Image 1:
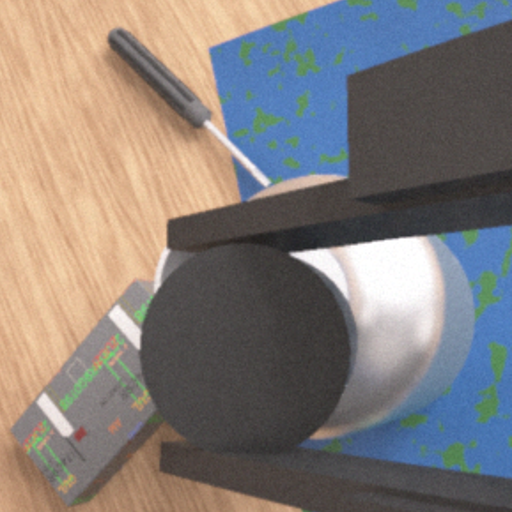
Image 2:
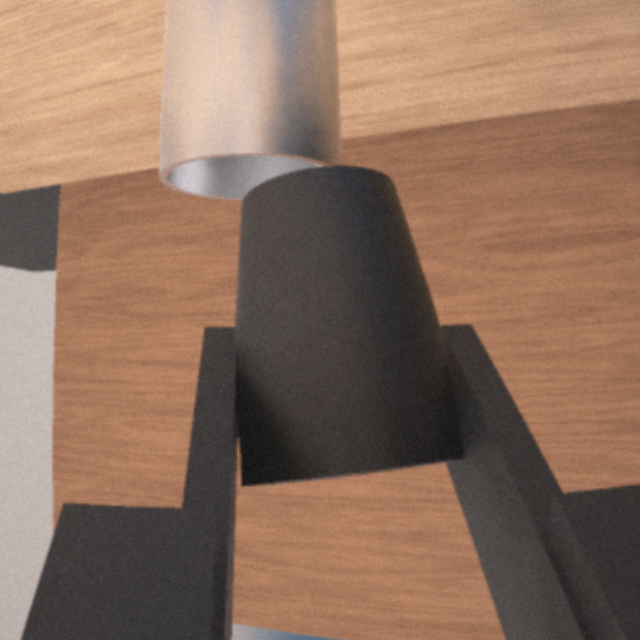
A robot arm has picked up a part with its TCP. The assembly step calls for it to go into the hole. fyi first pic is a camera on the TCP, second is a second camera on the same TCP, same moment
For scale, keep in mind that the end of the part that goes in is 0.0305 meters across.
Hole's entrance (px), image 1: [221, 284]
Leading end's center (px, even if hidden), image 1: [291, 333]
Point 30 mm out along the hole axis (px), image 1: [156, 270]
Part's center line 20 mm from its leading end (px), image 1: [272, 341]
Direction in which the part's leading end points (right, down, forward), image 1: [0.31, -0.04, 0.95]
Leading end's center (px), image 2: [318, 198]
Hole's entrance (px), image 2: [250, 179]
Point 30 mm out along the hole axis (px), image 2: [250, 343]
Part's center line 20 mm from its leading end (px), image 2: [334, 322]
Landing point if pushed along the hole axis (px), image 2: [317, 148]
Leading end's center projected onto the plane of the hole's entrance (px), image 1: [304, 334]

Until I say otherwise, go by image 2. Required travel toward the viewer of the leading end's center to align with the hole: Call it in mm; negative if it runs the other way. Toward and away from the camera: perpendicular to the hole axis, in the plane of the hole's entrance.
-18.9

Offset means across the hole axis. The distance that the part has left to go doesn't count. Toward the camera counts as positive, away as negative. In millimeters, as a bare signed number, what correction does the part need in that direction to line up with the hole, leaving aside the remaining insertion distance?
-18.9

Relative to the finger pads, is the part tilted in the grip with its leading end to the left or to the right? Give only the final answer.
Left

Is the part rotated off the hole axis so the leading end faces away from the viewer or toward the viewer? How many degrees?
Away, 9 degrees

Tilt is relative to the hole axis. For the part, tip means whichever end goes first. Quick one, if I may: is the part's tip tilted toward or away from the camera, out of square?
Away

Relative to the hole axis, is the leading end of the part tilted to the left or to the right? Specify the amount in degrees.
Left, 6 degrees

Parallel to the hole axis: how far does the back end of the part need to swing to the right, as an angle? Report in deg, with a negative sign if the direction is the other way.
-6
